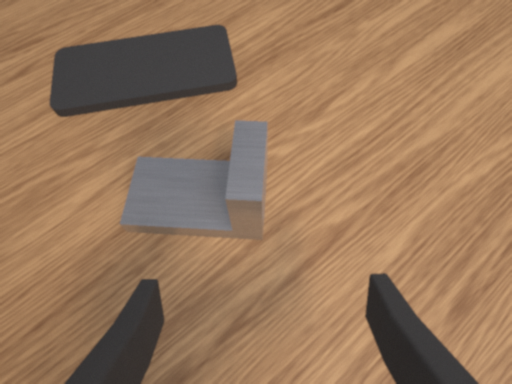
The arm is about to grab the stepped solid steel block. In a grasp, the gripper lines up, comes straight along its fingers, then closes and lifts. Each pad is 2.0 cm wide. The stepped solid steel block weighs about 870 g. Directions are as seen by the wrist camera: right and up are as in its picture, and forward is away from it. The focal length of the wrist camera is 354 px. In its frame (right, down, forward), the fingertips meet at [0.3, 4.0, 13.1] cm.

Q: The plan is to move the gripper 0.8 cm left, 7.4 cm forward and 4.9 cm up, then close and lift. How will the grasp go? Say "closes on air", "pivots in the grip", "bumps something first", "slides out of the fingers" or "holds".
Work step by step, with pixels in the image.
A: Open fingertips: [182, 177] and [313, 174]
Their height above the table: 4.6 cm
Way in: clear.
The fingers overlap it by 2.5 cm from their tips.
Width at the pads: 2.0 cm
Once gripped, the pads press on it head-on.
Weight: about 870 g
Center of mass: [216, 190]
The pads can hold that.
Answer: holds

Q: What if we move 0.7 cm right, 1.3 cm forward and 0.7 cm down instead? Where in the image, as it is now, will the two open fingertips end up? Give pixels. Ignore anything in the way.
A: [187, 308] and [374, 304]

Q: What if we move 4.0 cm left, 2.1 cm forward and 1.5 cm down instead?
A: [82, 320] and [258, 316]

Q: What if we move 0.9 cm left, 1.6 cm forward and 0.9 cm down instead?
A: [151, 310] and [333, 306]

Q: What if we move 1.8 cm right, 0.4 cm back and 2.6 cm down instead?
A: [208, 376] and [421, 372]

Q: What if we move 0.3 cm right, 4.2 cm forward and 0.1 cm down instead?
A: [189, 276] and [345, 273]

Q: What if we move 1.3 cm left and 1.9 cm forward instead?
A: [142, 287] and [320, 283]

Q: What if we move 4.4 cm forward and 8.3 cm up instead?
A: [185, 105] and [339, 100]

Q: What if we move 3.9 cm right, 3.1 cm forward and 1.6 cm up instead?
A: [265, 246] and [432, 242]
